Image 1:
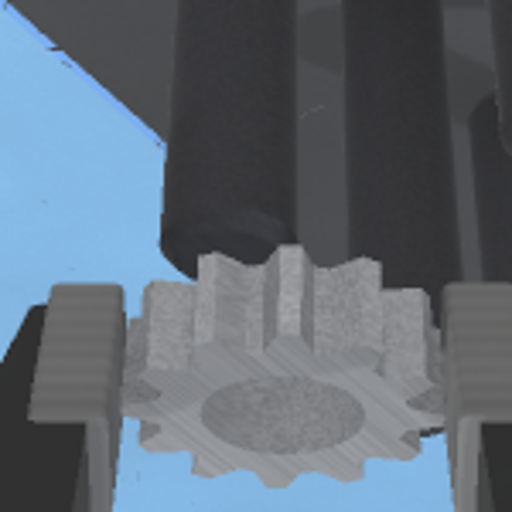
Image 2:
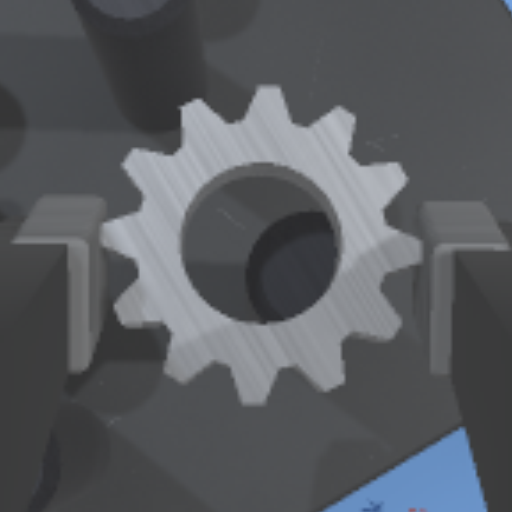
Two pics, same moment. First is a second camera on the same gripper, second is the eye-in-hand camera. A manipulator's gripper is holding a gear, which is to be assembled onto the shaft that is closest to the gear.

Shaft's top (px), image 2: (313, 275)
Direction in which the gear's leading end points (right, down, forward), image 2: [0.01, 0.18, 0.98]
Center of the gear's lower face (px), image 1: (283, 328)
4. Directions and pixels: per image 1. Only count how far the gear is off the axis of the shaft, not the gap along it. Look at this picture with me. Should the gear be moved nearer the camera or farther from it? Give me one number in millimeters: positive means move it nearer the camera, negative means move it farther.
+1.5 mm
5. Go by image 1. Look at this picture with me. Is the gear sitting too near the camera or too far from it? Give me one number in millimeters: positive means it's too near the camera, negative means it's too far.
-1.5 mm
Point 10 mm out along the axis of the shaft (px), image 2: (317, 265)
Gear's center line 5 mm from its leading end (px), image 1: (283, 384)
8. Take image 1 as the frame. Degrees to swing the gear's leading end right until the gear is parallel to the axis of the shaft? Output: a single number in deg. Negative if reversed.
0
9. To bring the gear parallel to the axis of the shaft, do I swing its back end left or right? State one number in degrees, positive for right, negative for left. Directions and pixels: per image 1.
0
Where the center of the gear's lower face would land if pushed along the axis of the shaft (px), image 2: (259, 257)
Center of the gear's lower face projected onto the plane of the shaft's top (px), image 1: (284, 270)
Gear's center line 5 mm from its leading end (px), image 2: (260, 245)
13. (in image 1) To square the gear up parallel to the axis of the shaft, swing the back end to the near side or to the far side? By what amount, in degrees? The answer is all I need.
0°
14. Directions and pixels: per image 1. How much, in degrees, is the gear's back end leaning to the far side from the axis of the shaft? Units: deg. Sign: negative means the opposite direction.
0
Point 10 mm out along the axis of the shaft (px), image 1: (224, 368)
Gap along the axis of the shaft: 5.6 mm
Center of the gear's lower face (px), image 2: (259, 251)
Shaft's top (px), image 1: (228, 260)
